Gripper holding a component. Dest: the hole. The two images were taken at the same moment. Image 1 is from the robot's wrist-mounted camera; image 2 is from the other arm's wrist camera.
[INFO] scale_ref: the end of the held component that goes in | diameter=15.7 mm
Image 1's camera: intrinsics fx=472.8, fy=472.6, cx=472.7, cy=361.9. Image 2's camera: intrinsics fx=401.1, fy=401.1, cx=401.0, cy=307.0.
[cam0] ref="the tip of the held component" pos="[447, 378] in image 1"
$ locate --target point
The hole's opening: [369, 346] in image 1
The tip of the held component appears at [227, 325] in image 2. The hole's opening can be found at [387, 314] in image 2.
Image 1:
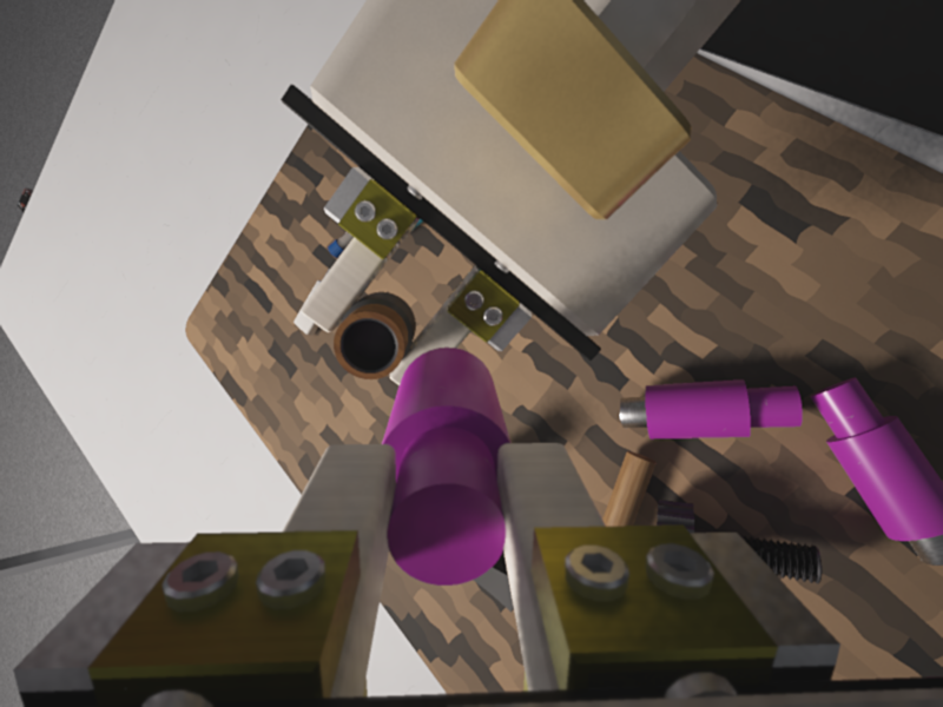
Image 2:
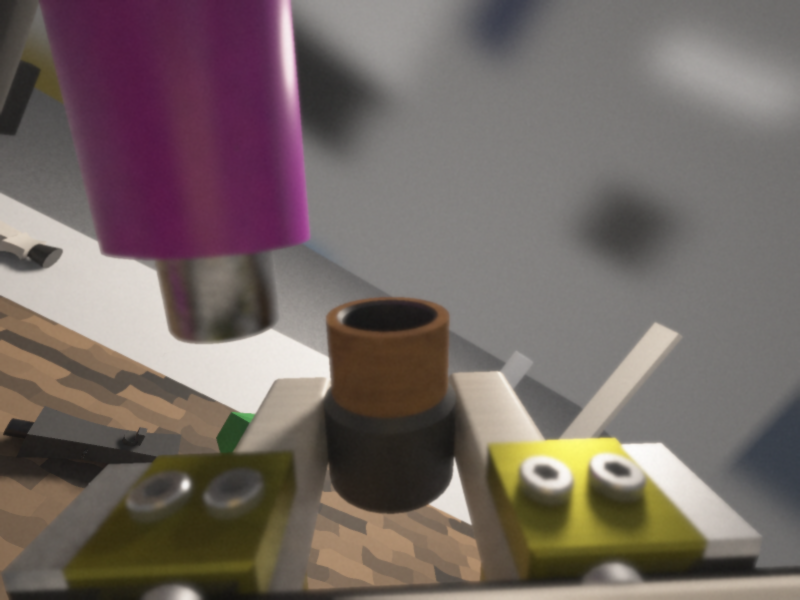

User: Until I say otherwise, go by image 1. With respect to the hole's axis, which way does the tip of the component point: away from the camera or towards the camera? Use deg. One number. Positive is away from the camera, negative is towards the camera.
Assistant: 0

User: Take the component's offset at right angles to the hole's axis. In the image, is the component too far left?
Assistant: No

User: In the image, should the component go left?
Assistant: Yes

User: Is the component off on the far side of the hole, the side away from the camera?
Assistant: Yes

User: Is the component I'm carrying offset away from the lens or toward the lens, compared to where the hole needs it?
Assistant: It's offset away from the lens.
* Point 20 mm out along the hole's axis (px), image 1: [356, 365]
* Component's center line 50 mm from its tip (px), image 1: [447, 455]
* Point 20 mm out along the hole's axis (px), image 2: [384, 194]
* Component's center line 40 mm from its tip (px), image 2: [180, 20]
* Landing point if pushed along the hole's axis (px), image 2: [228, 332]
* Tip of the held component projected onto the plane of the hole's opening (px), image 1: [447, 377]
